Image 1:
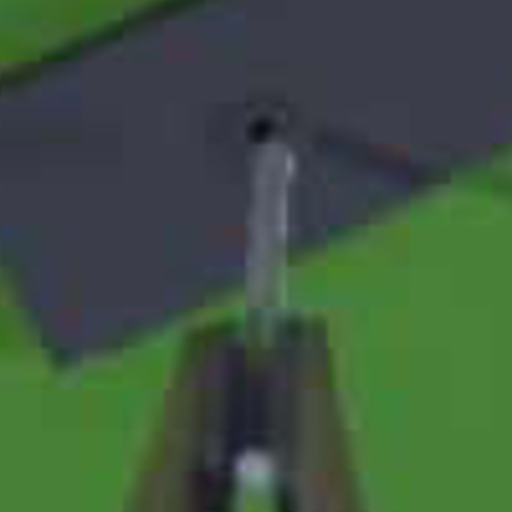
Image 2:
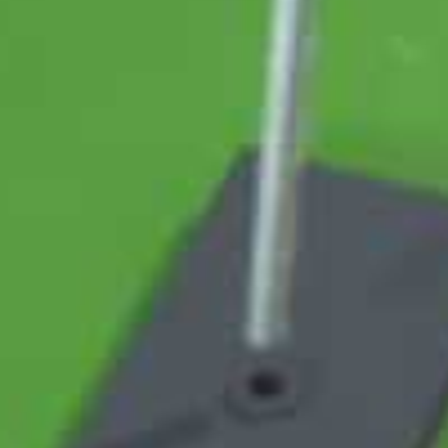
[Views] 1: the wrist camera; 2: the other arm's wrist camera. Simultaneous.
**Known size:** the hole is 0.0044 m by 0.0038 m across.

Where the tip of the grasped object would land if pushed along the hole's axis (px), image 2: (268, 379)
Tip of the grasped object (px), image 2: (265, 339)
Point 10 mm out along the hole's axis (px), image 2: (261, 321)

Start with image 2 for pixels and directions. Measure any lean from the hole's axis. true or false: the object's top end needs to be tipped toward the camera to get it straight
true

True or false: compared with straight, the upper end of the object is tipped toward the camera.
False
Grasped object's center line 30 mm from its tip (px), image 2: (289, 68)
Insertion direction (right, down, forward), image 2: [0.06, 0.59, 0.81]

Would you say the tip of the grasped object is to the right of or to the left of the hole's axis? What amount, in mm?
Right, 0.2 mm
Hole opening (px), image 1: (264, 133)
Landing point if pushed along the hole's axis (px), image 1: (258, 136)
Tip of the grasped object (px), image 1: (273, 152)
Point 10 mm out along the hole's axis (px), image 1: (288, 158)

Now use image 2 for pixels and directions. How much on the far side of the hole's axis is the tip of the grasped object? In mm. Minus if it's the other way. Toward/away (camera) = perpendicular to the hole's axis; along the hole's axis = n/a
+0.7
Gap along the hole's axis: 6.3 mm
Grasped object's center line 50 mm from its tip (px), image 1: (259, 388)

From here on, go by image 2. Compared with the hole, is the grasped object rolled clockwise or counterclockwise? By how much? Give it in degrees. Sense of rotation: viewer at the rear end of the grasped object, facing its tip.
Unclear from this view: somewhere between 35° clockwise and 1° counterclockwise. I'd look again from closer, or from another side.

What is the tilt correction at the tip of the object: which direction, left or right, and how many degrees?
Right, 8°

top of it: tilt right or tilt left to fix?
left
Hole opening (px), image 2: (266, 384)

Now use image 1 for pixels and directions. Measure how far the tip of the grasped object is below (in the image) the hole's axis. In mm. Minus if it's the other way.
+0.4

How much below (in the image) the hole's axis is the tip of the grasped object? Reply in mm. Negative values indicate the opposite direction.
+0.4
